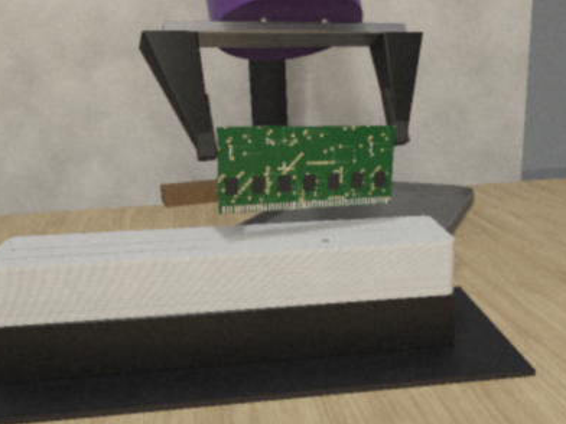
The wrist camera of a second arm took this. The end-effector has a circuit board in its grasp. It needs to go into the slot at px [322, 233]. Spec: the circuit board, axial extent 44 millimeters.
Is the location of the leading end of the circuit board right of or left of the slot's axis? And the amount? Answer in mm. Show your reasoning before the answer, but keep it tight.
Lower end at [309, 208], slot at [322, 233]
Gap along the axis ≈ 14.4 mm
Pushed straight in, it lands at [309, 233]
Its miss has a component of 12.6 px left
Scale that way ≈ 1.84 px/mm
Offset = 12.6 / 1.84 = 6.8 mm
Answer: 6.8 mm left
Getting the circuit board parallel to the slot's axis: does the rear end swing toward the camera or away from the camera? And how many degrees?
0°
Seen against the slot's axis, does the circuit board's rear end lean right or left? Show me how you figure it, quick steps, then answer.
Lower end at [309, 208]
30 mm back along its center line: [310, 152]
If it were straight, that would be at [307, 152]
The difference has a component of 3.1 px right
At about 1.91 px/mm, that's 3.1 / 1.91 = 1.6 mm
Its rear end leans asin(1.6 / 30) = 3° that way, so its lower end points left
Answer: Right
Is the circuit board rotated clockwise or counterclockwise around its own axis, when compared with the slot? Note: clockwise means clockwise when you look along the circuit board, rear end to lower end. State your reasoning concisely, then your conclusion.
Across its lower end, its midline runs from [223, 213] to [385, 203]
Matched to the slot, that would run from [220, 207] to [393, 208]
So it's rolled about 16° counterclockwise
Answer: Counterclockwise
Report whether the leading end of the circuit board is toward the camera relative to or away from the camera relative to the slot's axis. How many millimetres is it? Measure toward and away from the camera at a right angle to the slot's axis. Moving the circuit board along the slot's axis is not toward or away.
Can't tell exactly from this view: probably between 9.0 mm toward and 3.0 mm away. A closer look or another angle would help.
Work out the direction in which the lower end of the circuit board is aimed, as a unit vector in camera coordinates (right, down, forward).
[-0.04, 0.96, 0.26]
